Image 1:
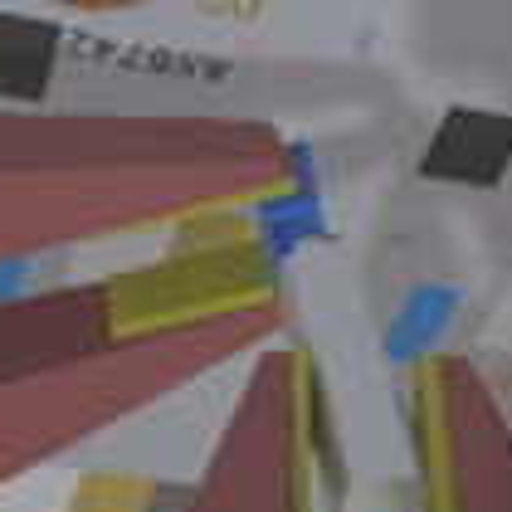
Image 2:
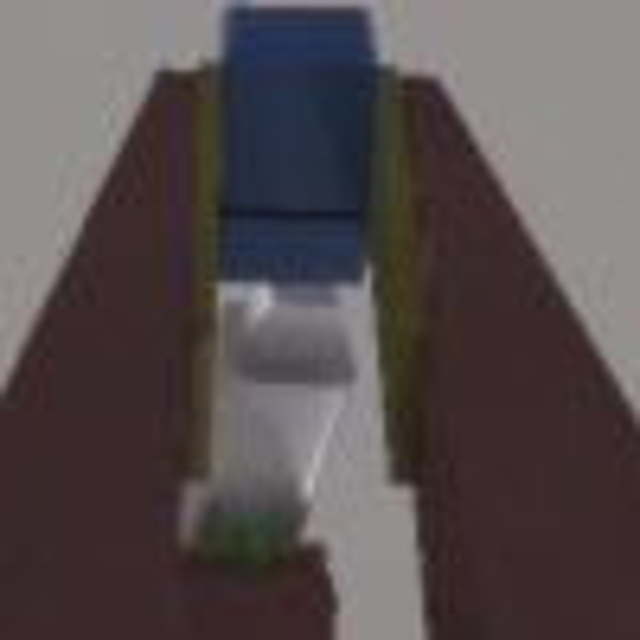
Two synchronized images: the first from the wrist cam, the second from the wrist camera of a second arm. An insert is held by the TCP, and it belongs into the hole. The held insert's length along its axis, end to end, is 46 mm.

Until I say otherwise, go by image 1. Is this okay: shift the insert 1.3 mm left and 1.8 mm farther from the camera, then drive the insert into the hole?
No. Swing the insert's rear end 6° left and 12° closer to the camera, pivoting on its tip. Twist it 9° counterclockwise, as seen from its rear end. Then make that move, and guide it straight in.
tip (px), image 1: (307, 256)
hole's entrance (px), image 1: (297, 252)
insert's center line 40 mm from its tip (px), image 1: (374, 482)
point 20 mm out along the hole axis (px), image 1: (306, 326)
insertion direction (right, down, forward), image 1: [-0.07, -0.24, 0.97]
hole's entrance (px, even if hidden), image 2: (288, 255)
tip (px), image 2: (304, 293)
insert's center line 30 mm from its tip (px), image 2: (230, 525)
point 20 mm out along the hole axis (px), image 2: (280, 436)
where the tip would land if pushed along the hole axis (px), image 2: (306, 246)
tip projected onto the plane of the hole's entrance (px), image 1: (304, 239)
